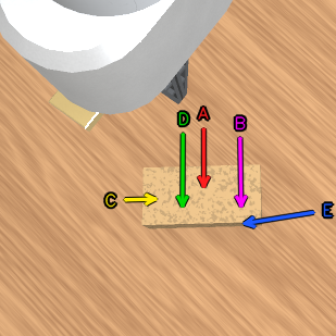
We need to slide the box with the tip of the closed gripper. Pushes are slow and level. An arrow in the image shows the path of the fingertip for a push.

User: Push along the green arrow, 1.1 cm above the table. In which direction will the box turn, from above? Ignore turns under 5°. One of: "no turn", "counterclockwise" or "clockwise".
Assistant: counterclockwise
